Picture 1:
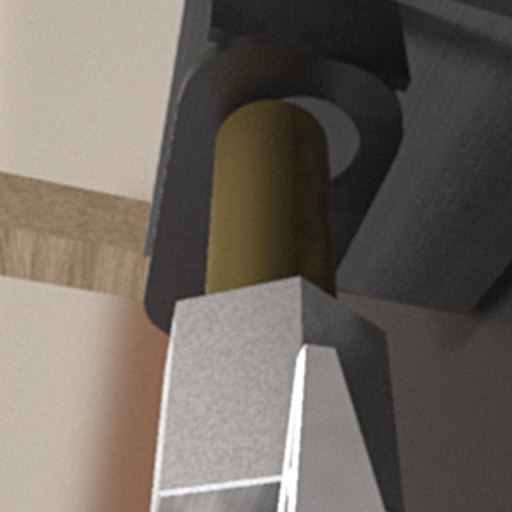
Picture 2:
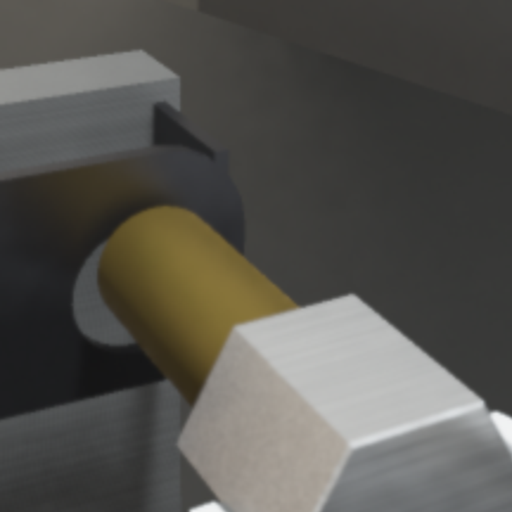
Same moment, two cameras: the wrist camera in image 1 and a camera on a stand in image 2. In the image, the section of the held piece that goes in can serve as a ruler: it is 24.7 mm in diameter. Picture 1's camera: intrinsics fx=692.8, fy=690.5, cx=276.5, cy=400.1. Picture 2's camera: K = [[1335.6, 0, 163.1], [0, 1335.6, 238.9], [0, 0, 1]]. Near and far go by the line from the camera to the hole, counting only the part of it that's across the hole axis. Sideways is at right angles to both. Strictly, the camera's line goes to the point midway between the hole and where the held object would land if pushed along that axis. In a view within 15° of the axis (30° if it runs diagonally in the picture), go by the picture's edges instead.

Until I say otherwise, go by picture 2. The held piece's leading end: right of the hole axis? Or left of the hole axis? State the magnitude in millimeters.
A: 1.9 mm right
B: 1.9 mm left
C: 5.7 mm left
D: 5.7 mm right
D
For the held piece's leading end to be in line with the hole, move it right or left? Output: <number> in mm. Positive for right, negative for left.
-5.7
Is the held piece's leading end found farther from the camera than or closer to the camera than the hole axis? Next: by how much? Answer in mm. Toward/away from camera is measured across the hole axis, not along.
closer, 4.2 mm
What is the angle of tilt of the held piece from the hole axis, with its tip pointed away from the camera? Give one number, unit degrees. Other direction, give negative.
0
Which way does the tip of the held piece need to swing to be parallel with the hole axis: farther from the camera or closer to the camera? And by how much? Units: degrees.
0 deg
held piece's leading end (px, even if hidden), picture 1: (272, 144)
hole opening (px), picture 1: (298, 151)
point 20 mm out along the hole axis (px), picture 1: (300, 214)
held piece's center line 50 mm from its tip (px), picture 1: (271, 324)
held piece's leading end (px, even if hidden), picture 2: (153, 262)
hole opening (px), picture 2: (139, 290)
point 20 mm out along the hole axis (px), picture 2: (181, 336)
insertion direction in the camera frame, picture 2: [-0.40, -0.40, 0.83]
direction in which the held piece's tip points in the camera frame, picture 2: [-0.40, -0.40, 0.83]
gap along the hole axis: 2.4 mm
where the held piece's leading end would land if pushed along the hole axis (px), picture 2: (148, 257)
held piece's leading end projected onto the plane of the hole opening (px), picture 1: (272, 137)
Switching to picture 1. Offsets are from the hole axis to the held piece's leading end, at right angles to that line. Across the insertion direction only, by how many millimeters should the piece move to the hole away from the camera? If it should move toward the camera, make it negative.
+3.9 mm
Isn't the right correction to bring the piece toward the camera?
No
